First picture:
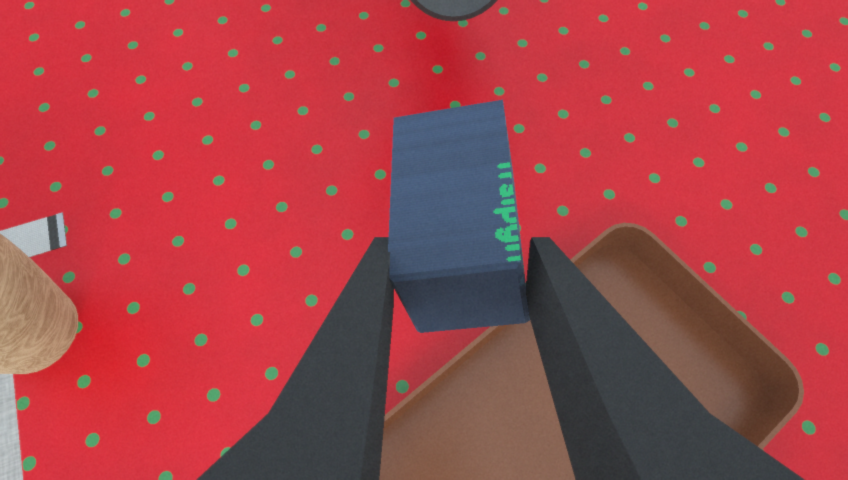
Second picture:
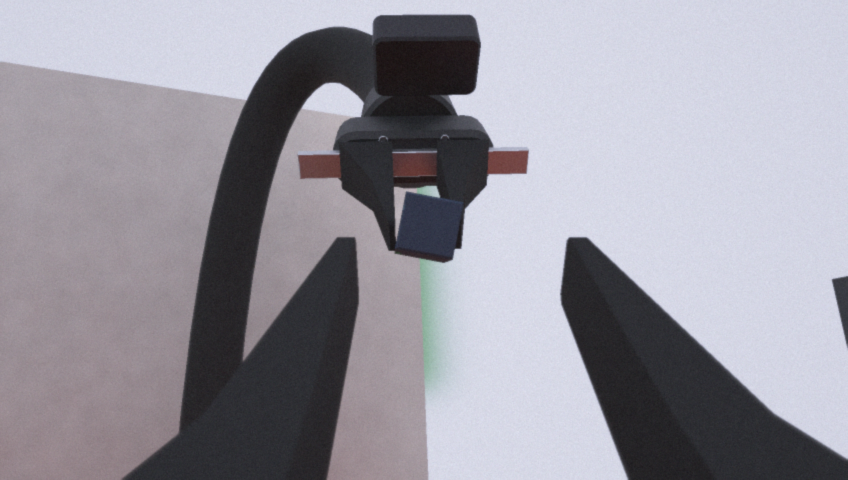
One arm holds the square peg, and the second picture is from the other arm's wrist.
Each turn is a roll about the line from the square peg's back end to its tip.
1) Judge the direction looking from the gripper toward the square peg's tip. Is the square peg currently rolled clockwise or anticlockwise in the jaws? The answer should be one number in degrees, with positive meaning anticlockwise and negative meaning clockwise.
+12

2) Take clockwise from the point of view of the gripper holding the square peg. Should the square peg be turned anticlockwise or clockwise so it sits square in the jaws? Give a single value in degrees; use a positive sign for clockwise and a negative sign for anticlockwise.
+12

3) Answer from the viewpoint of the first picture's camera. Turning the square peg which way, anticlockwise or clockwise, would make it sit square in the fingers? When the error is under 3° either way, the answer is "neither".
clockwise

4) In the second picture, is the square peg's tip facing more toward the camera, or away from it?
toward

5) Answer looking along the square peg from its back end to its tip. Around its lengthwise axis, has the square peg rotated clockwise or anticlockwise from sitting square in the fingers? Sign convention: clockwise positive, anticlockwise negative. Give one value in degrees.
-12
